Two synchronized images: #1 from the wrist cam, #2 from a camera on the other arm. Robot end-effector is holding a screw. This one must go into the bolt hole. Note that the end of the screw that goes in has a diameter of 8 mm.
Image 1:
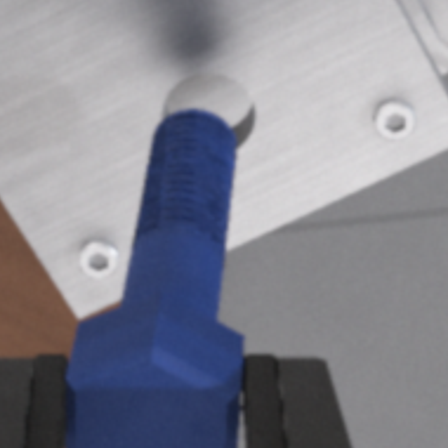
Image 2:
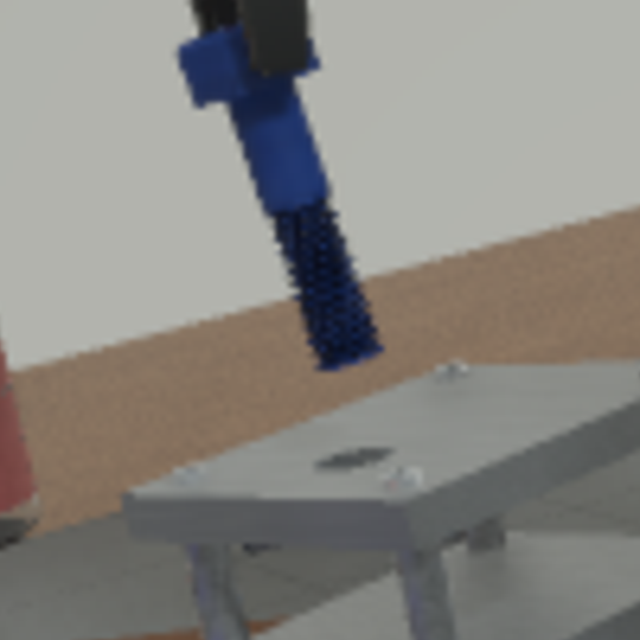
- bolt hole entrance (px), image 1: (208, 115)
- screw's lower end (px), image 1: (195, 143)
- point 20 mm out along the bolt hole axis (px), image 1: (208, 220)
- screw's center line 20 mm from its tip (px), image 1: (174, 279)
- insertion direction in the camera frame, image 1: [0.03, -0.34, 0.94]
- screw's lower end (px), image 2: (351, 361)
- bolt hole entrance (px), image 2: (354, 459)
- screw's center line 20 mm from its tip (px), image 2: (291, 184)
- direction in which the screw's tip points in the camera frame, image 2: [0.29, 0.93, 0.22]
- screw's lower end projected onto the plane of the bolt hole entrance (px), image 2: (371, 452)
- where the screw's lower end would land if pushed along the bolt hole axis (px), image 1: (196, 93)

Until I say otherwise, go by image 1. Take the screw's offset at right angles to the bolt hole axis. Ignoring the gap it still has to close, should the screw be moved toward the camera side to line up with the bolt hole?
No

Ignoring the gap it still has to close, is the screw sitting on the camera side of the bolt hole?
Yes

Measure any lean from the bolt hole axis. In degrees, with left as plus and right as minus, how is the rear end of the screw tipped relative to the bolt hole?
+4°

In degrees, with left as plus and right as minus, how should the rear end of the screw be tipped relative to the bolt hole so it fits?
-4°

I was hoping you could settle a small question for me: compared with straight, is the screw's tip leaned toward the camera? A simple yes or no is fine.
Yes

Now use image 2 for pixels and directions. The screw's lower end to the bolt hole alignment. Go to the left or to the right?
left
